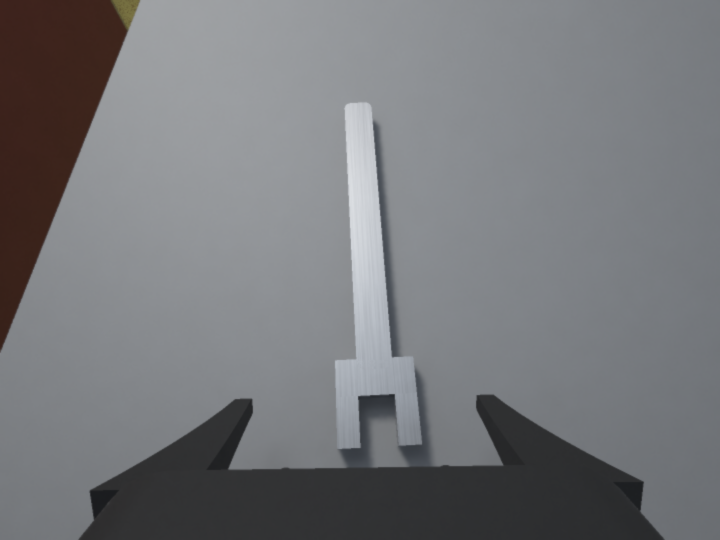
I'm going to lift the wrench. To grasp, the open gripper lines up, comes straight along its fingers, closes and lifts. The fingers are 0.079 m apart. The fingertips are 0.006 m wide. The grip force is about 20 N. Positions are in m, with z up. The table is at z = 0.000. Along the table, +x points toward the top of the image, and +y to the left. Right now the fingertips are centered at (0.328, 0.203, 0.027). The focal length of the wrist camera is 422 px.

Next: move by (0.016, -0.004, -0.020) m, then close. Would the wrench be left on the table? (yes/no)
no
